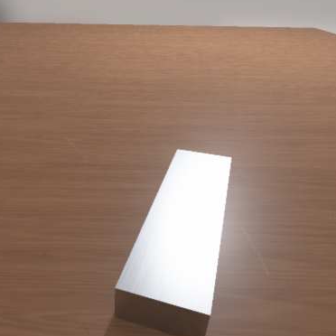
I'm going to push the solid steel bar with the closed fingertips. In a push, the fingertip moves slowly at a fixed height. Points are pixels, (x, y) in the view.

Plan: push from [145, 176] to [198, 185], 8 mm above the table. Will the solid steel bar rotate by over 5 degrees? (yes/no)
yes
